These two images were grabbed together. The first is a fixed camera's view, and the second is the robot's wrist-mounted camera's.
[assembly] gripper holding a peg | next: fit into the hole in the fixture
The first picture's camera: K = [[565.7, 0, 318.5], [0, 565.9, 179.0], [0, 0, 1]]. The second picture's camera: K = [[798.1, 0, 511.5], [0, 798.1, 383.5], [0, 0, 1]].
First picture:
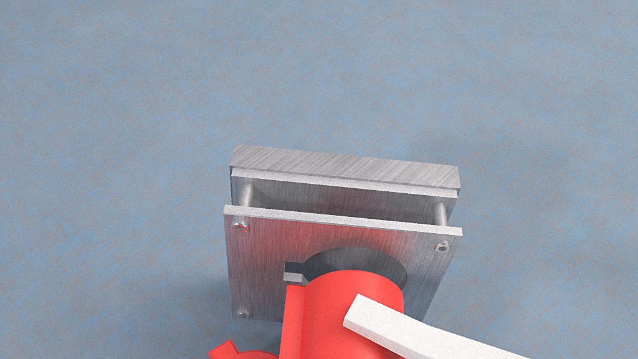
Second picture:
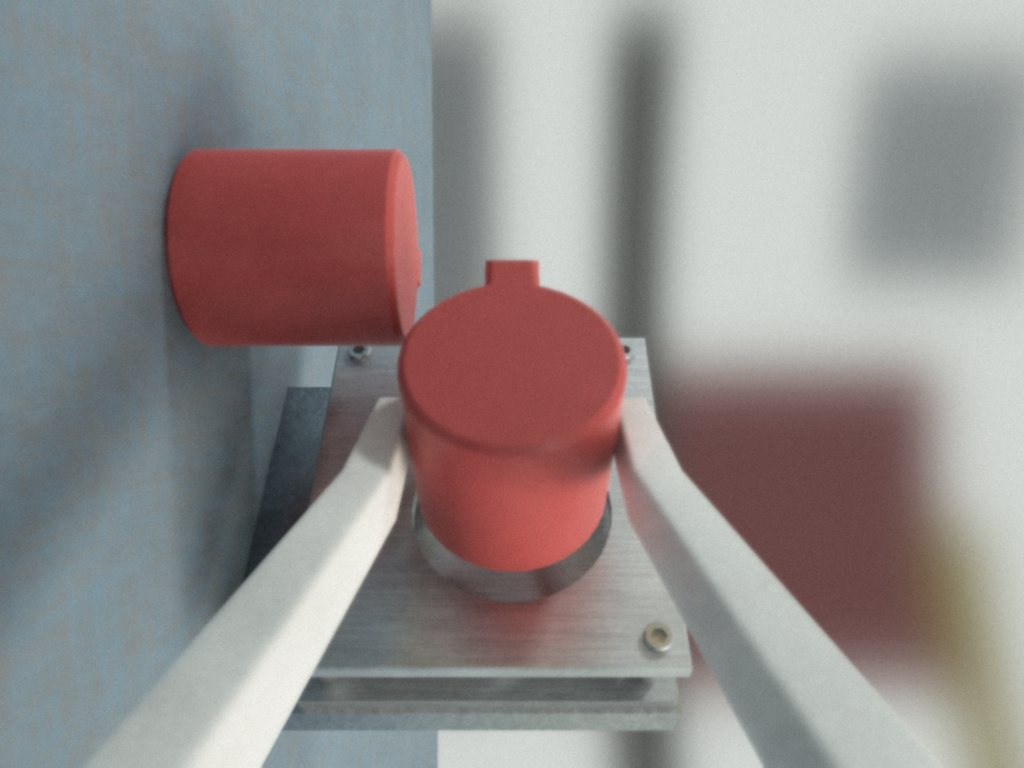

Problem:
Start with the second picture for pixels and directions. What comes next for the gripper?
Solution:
It's lined up and straight, so slide it straight in.
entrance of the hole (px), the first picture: (353, 277)
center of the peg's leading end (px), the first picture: (352, 295)
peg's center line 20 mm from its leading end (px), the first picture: (351, 347)
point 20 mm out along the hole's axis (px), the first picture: (351, 327)
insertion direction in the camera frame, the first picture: [0.06, -0.75, 0.66]
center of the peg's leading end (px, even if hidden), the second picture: (511, 488)
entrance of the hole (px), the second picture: (511, 508)
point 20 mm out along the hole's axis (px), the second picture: (511, 450)
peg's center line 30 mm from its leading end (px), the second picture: (512, 390)
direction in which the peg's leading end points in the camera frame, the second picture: [0.00, 0.64, 0.77]
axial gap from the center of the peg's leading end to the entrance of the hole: 0.74 cm
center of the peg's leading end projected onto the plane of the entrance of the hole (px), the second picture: (511, 508)
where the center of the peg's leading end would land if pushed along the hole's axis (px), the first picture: (353, 277)
